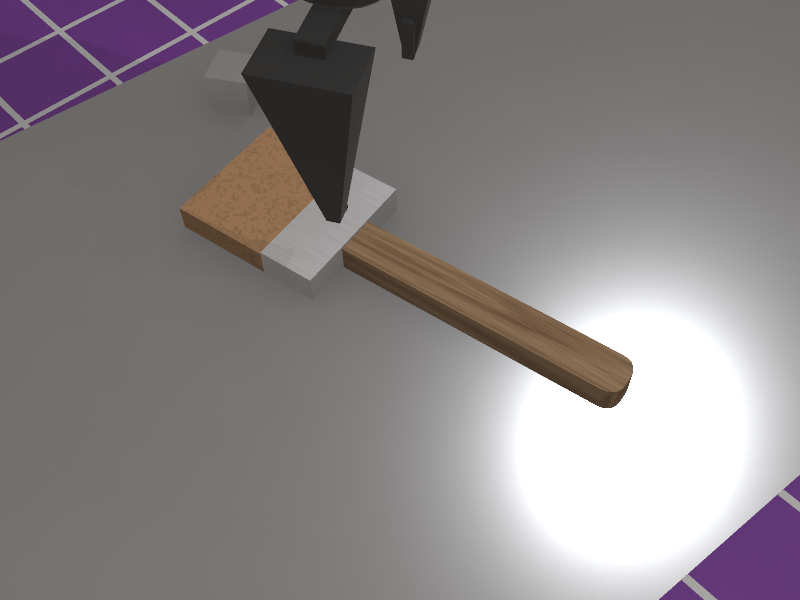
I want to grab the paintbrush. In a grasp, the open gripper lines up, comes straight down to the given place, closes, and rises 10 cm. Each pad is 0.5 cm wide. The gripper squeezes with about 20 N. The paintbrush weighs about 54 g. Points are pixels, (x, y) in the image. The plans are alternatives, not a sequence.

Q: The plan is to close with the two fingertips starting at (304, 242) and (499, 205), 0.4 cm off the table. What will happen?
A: A finger hits the paintbrush on the way in.

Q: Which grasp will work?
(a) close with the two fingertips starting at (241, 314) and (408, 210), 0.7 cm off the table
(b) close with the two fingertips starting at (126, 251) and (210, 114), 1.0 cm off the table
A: (a)

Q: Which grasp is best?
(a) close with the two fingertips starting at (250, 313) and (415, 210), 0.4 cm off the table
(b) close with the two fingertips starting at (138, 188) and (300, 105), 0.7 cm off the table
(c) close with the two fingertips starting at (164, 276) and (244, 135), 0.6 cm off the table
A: (a)

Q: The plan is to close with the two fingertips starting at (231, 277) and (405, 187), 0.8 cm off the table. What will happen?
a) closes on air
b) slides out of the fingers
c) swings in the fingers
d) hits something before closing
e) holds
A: e

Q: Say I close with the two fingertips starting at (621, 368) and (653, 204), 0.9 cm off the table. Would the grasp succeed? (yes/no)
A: no

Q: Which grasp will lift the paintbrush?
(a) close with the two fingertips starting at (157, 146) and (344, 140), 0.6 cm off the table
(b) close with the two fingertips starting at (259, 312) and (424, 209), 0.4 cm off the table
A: (b)
